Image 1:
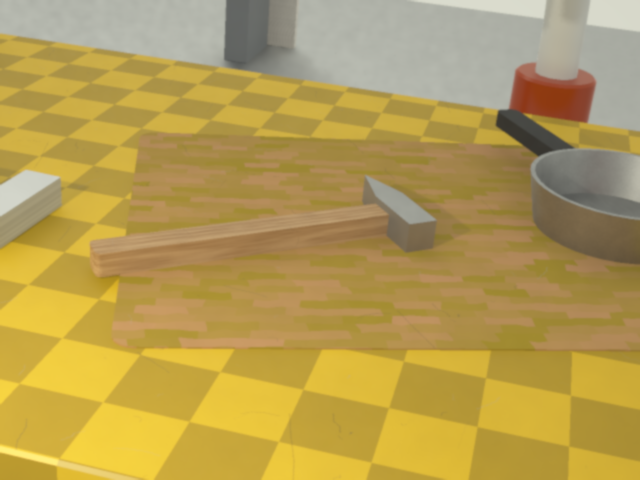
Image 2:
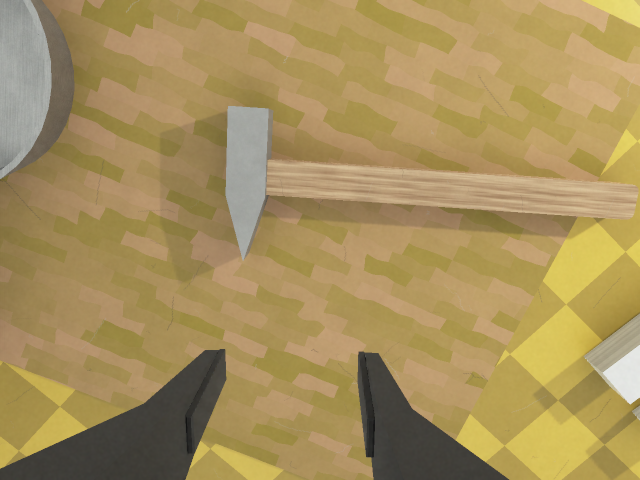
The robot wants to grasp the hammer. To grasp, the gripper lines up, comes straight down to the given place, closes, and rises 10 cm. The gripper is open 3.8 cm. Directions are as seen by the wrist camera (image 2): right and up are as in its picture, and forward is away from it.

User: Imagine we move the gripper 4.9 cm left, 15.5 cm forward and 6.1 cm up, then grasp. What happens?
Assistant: A finger hits the hammer on the way in.

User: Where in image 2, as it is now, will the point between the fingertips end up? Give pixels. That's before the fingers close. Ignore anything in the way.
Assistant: (225, 198)

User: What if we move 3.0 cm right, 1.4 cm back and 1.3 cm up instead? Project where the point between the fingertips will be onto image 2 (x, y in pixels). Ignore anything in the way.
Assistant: (404, 329)

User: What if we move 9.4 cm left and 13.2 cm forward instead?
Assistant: (138, 304)
